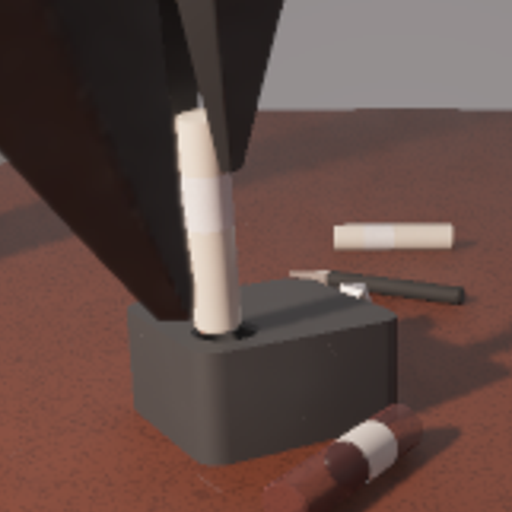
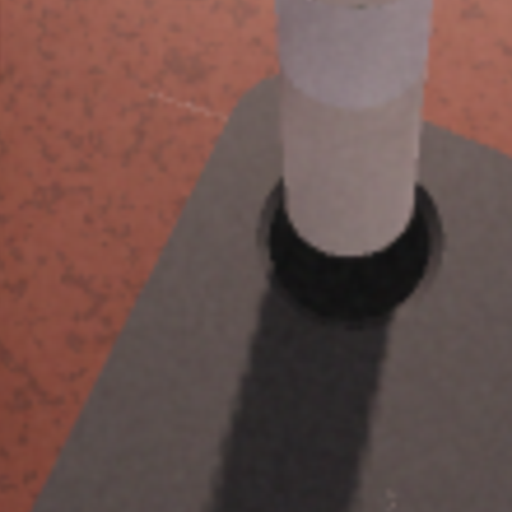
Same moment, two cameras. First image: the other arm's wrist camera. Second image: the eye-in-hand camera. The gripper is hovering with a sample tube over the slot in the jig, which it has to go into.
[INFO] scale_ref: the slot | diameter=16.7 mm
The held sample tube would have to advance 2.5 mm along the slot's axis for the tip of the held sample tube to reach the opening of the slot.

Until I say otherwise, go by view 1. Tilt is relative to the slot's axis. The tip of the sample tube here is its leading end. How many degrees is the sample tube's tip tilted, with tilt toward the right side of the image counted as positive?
2°

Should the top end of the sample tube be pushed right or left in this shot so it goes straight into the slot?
Right.

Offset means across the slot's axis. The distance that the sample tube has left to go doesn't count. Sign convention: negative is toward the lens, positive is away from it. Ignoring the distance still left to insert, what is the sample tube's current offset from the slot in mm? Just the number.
-2.4

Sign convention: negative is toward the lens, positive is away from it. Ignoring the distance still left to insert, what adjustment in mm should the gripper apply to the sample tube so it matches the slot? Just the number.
2.4

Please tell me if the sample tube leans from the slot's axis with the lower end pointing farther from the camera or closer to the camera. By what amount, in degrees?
Farther, 9 degrees

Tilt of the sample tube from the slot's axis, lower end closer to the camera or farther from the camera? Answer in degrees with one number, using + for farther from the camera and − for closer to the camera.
+9
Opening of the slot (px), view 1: (225, 330)
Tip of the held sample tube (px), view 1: (218, 325)
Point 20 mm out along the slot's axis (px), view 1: (222, 260)
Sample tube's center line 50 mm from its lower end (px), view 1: (203, 148)
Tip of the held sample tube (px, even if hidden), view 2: (349, 203)
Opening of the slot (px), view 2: (350, 239)
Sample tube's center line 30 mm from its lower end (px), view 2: (353, 40)
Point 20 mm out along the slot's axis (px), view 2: (369, 171)
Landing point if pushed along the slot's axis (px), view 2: (347, 211)
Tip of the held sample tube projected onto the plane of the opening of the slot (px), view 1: (219, 333)

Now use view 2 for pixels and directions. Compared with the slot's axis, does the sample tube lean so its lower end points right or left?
Right
